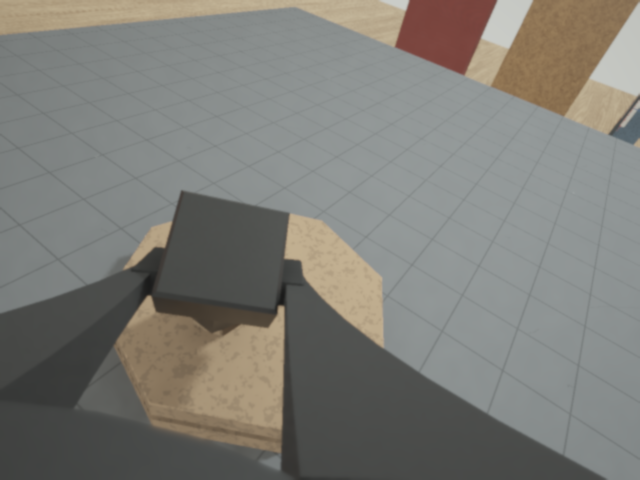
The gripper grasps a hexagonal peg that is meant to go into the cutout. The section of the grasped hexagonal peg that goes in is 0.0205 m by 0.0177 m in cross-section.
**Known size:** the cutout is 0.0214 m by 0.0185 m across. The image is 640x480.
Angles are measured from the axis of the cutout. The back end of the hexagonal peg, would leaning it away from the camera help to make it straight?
Yes

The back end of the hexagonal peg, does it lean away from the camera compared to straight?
No

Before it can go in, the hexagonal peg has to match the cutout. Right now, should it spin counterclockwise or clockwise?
counterclockwise

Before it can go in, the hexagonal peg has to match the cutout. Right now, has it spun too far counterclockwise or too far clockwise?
clockwise

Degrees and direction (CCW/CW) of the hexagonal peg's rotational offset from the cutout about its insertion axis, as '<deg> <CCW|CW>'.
16 CW

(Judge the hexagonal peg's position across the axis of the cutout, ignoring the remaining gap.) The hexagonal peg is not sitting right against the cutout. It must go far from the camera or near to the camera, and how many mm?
Far from the camera, by 1 mm.

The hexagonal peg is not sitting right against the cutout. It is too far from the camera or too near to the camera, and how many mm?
Too near to the camera, by 1 mm.

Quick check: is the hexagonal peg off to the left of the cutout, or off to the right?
It's off to the left.

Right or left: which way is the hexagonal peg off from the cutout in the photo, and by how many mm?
Left, 1 mm

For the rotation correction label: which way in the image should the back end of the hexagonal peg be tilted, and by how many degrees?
Left, 2°

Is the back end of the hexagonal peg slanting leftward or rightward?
It slants rightward.
